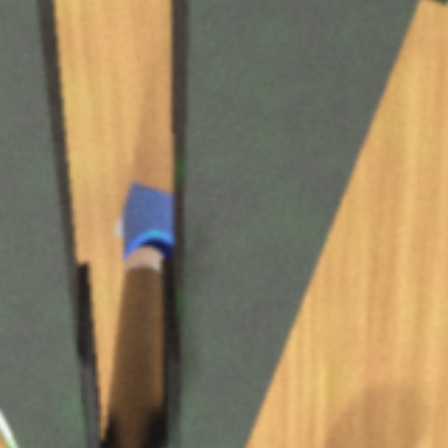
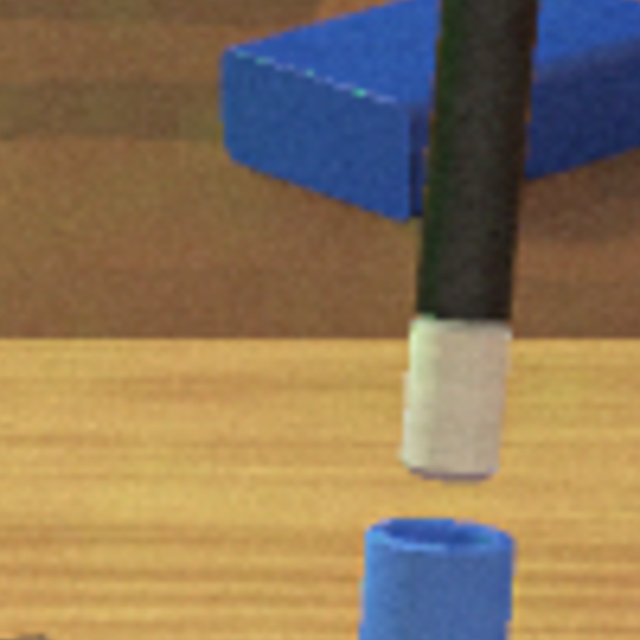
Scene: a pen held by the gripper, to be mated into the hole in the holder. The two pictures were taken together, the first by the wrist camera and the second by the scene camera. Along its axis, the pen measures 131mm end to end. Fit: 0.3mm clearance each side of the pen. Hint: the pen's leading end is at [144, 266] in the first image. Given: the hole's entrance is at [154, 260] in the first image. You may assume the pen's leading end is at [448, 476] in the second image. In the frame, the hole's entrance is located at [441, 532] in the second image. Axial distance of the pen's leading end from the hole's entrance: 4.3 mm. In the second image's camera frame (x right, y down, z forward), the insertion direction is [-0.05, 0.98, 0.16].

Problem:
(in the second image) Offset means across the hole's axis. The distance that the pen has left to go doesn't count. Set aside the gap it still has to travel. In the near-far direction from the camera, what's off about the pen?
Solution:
It's too far from the camera.
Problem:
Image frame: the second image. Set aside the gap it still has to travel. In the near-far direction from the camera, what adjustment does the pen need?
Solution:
Move it nearer the camera.
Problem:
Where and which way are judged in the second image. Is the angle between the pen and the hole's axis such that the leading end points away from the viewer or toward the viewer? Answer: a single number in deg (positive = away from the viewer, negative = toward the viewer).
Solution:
-3
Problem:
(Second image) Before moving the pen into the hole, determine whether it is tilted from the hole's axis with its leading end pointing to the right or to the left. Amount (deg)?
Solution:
left, 1°
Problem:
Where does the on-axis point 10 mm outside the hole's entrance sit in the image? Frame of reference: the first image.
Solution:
[156, 275]
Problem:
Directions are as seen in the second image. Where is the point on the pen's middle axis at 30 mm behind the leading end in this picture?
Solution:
[480, 106]
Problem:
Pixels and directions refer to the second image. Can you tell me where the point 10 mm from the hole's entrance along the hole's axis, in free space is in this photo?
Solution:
[449, 410]
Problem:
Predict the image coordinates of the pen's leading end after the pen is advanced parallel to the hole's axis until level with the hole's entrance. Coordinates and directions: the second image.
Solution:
[444, 528]
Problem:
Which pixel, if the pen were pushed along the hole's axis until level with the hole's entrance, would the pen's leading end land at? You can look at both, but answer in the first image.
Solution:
[144, 260]
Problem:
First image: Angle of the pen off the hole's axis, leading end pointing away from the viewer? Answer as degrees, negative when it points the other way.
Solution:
1
